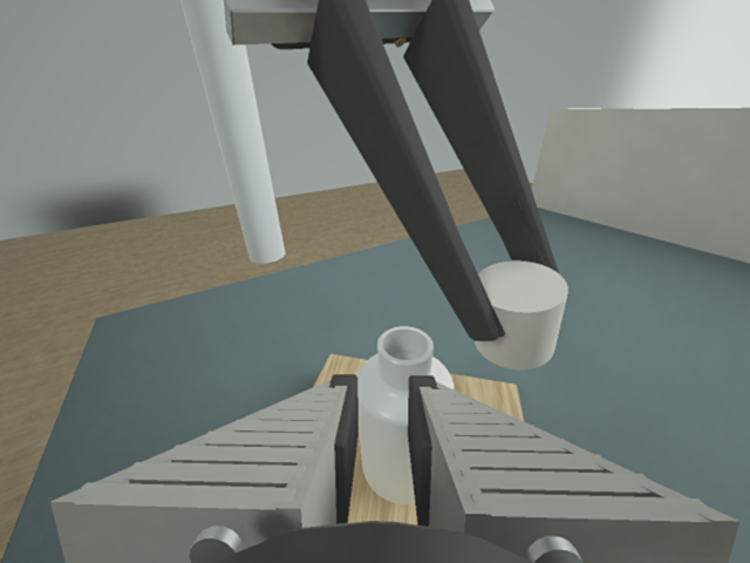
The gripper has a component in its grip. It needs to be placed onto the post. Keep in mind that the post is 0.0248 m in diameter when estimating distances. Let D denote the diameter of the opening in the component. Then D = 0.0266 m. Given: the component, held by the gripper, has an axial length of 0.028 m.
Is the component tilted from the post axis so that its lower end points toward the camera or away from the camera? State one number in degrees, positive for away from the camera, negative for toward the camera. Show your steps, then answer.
Lower end at (512,340)
20 mm back along its center line: (516,302)
If it were straight, that would be at (523,298)
The difference has a component of 3.9 px toward the camera
At about 1.48 px/mm, that's 3.9 / 1.48 = 2.6 mm
Its top leans asin(2.6 / 20) = 7° that way, so its lower end points away from the camera
=> 7

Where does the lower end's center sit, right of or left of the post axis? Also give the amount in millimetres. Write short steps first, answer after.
Lower end at (512,340), post at (405,343)
Gap along the axis ≈ 8.7 mm
Pushed straight on, it lands at (508,356)
Its miss has a component of 103.6 px right
Scale that way ≈ 2.43 px/mm
Offset = 103.6 / 2.43 = 42.6 mm
=> 42.6 mm right

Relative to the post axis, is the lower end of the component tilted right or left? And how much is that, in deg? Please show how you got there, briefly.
Lower end at (512,340)
20 mm back along its center line: (516,302)
If it were straight, that would be at (523,298)
The difference has a component of 7.2 px left
At about 3.0 px/mm, that's 7.2 / 3.0 = 2.4 mm
Its top leans asin(2.4 / 20) = 7° that way, so its lower end points right
=> 7° right
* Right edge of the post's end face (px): (432,348)
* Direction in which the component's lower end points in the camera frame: [0.18, 0.80, 0.57]
